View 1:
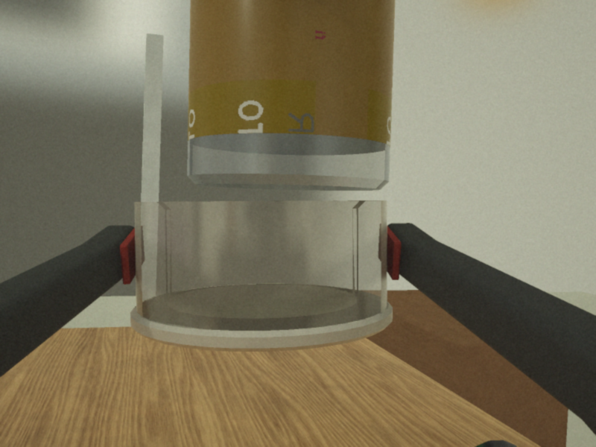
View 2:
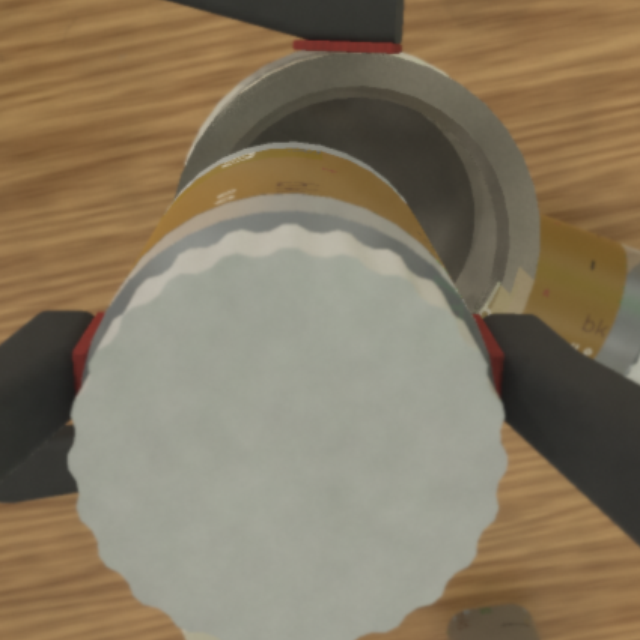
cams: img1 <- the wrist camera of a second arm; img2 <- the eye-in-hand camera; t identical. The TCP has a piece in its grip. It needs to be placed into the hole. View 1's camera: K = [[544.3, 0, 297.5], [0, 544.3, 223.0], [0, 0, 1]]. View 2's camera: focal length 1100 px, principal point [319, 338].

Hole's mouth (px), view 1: [262, 201]
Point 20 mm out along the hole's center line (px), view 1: [261, 126]
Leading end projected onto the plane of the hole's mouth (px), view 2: [289, 277]
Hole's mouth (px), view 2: [355, 244]
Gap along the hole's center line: 3 mm
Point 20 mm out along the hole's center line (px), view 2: [362, 266]
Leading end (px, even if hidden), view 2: [289, 281]
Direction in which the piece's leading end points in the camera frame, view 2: [-0.02, -0.29, 0.96]
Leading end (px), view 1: [288, 187]

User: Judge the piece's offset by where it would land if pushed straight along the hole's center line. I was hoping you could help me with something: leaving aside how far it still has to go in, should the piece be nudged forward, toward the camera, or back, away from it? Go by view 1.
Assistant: back

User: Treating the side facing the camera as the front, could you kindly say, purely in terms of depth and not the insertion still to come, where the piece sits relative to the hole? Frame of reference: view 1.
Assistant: In front of it
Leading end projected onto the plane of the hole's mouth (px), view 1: [288, 201]
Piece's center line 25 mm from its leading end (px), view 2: [289, 320]
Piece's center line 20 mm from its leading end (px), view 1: [290, 106]
